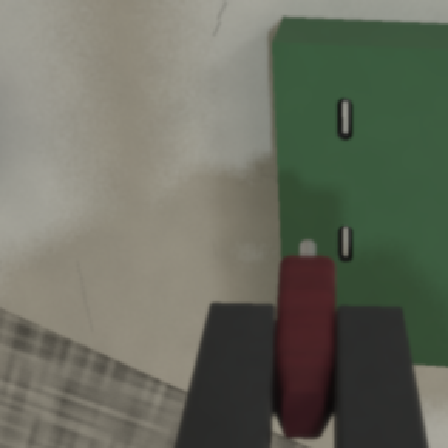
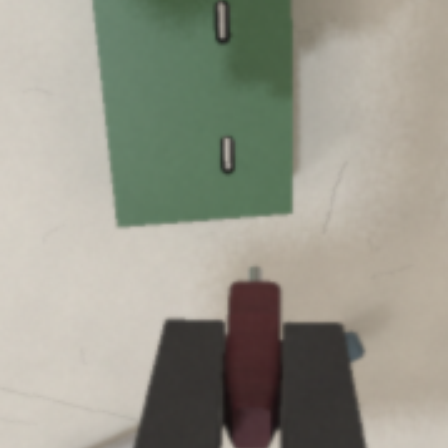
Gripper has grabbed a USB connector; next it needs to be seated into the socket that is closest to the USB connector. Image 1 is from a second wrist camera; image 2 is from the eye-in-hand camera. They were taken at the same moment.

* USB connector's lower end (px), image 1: [307, 261]
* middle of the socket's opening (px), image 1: [344, 119]
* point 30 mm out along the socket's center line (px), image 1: [323, 203]
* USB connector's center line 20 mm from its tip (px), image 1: [305, 345]
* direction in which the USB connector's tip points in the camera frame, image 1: [-0.01, -0.52, 0.85]
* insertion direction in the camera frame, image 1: [0.12, -0.52, 0.84]
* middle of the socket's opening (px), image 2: [227, 155]
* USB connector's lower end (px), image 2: [255, 286]
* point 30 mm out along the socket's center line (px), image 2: [243, 233]
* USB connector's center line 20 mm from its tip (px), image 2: [253, 364]
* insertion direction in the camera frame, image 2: [-0.14, -0.52, 0.84]
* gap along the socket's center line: 4.7 cm
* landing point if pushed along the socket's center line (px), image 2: [228, 154]
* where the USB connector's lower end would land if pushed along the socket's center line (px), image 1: [344, 120]
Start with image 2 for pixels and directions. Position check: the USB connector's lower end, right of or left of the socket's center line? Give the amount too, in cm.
0.0 cm
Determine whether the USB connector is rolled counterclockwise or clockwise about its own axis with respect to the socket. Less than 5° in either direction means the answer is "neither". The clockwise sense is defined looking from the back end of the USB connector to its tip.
neither
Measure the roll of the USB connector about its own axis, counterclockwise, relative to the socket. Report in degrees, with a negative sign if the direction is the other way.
-3
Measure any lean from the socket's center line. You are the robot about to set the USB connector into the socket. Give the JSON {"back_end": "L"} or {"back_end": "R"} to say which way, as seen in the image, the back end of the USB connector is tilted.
{"back_end": "L"}
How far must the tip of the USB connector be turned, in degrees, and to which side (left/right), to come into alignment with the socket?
7 degrees, left
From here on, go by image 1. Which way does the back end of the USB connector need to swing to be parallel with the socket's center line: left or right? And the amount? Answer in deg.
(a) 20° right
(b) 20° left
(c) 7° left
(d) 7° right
c
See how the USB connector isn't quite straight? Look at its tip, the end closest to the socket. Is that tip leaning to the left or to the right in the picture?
Left
